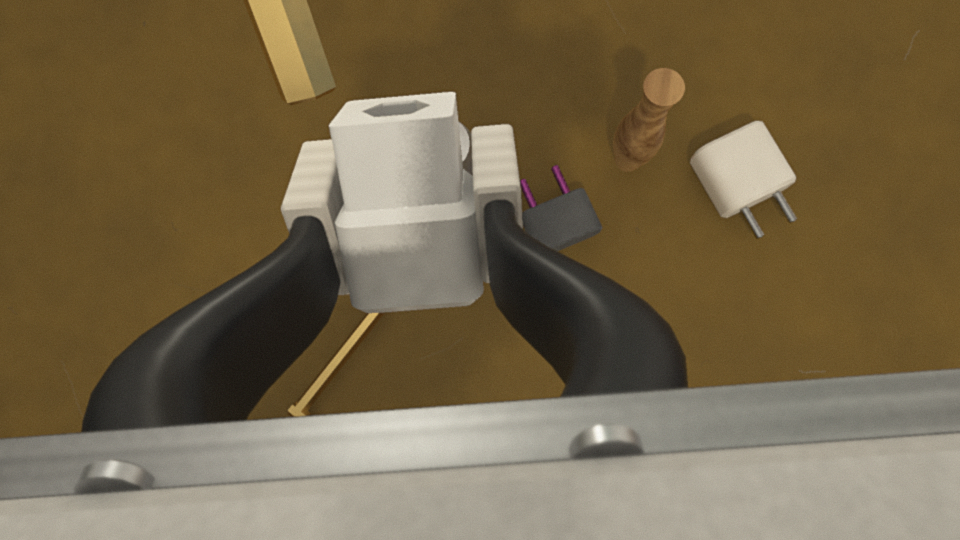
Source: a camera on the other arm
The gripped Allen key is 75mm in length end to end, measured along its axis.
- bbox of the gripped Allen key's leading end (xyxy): [287, 88, 332, 104]
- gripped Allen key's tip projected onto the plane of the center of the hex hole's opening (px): (310, 101)
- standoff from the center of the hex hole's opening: 1 mm
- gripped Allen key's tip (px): (309, 96)
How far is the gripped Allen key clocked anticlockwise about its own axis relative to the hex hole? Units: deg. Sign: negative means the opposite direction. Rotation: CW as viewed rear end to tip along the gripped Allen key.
-3
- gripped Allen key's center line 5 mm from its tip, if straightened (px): (301, 56)
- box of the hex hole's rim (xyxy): [363, 100, 428, 116]
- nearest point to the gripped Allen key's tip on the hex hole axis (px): (395, 102)
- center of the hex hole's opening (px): (396, 108)
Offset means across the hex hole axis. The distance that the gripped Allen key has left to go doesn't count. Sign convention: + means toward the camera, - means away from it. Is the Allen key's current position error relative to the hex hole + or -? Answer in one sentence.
The error is -.
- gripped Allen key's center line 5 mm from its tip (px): (295, 57)
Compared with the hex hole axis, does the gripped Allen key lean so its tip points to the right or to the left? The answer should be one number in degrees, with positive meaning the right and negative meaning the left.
9
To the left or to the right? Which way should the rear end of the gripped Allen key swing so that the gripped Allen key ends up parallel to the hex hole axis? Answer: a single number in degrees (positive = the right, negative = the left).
9
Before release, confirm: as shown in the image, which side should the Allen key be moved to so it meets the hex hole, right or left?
Right
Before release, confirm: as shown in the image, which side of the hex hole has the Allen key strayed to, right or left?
Left
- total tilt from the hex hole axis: 9°
